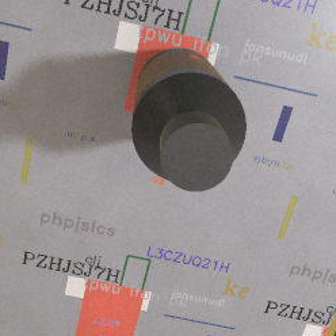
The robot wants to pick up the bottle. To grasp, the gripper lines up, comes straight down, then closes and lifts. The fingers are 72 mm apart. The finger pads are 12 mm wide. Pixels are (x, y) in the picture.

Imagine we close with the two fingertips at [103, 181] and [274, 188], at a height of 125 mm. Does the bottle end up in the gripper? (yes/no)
no
